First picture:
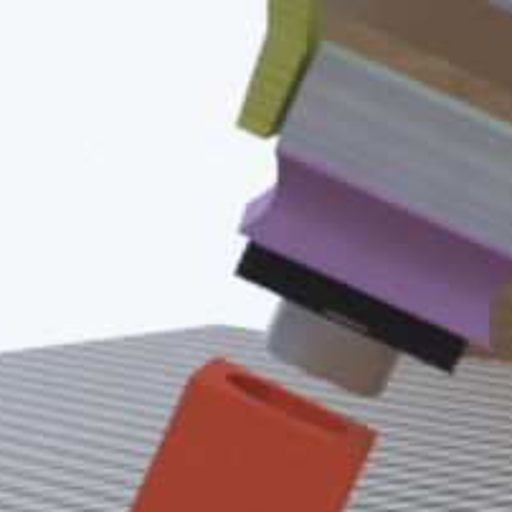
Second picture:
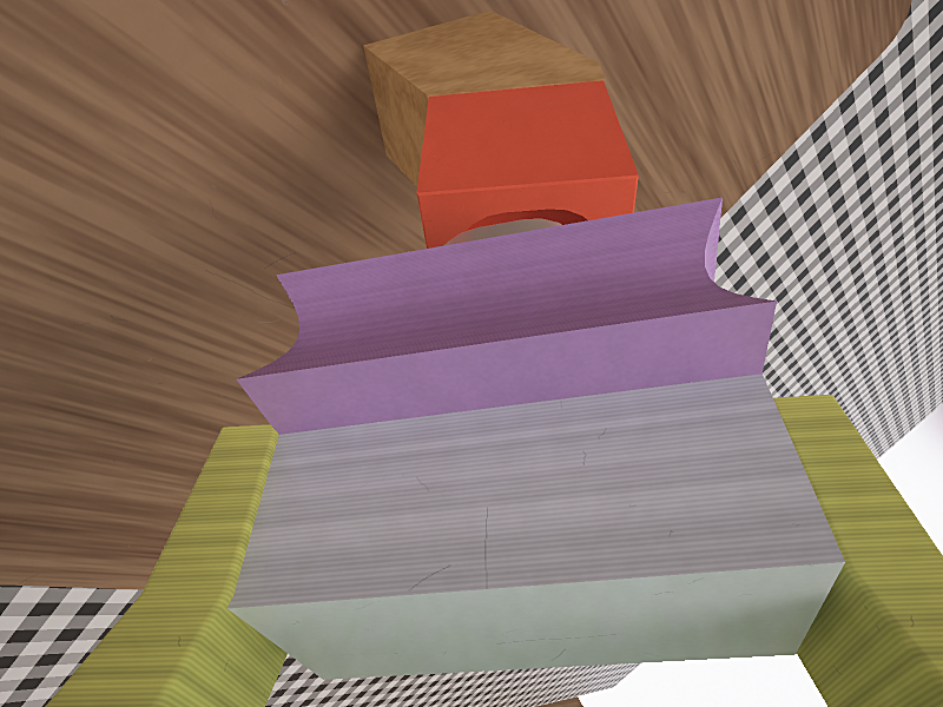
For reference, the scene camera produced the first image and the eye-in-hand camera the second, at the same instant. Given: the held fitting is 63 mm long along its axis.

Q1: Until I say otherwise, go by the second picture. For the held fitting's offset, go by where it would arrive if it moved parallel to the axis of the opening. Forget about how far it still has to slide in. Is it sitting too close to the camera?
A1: Yes
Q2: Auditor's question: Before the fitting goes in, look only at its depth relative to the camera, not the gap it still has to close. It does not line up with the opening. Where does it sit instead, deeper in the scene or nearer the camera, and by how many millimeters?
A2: Nearer the camera, 6.0 mm
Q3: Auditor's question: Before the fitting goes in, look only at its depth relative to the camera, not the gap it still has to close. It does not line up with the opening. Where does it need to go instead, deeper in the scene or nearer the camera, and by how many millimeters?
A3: Deeper in the scene, 6.0 mm
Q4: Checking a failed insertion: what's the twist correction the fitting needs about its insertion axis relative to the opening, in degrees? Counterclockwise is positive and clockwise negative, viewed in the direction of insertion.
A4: -7°
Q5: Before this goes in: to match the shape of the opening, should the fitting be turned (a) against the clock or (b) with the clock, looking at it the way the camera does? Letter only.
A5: b
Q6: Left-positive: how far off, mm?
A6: 3.7 mm
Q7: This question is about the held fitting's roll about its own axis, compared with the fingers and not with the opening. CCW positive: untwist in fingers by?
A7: -7°
